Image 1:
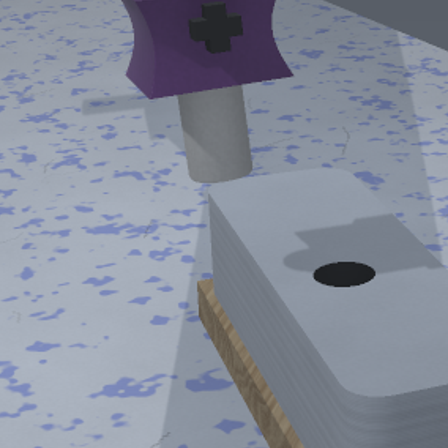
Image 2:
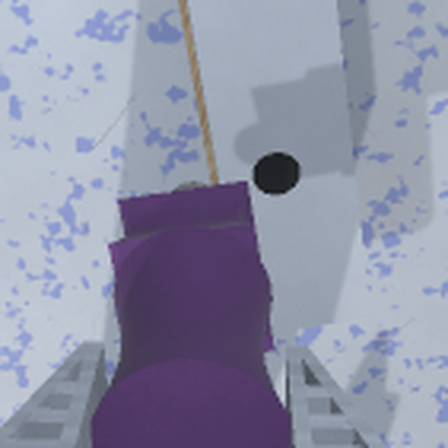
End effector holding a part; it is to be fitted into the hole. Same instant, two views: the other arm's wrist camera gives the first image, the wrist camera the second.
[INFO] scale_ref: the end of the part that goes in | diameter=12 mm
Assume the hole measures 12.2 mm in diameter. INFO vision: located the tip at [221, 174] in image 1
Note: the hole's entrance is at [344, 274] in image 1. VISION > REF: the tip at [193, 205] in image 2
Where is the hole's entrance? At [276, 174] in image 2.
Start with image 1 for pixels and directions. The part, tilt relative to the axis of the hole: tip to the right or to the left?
right
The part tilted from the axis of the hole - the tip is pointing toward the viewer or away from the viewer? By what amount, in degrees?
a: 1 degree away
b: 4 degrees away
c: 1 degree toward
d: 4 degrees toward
d
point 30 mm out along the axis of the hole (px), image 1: [340, 128]
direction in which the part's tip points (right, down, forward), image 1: [0.07, 0.96, 0.28]
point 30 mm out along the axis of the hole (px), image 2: [299, 242]
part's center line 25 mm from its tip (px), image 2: [193, 264]
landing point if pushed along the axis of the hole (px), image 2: [187, 160]
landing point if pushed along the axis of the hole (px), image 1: [226, 274]
